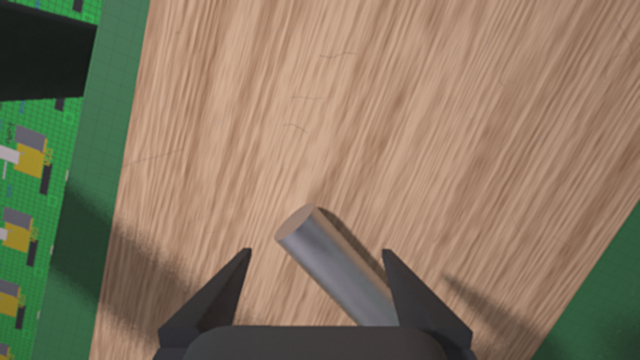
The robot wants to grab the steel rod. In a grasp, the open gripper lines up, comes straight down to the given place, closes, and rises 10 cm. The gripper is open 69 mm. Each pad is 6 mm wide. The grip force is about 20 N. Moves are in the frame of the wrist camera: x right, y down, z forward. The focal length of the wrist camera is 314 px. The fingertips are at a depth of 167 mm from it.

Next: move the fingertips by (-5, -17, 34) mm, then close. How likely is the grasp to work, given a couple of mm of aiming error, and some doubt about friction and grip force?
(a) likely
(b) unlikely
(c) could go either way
b

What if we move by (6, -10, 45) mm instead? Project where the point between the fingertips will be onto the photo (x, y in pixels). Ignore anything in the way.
(325, 222)

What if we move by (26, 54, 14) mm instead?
(361, 339)

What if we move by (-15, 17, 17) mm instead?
(290, 274)

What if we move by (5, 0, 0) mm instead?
(325, 252)

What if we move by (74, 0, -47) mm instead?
(508, 280)

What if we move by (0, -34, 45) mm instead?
(317, 186)

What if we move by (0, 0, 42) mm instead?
(317, 237)

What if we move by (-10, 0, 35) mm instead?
(301, 240)
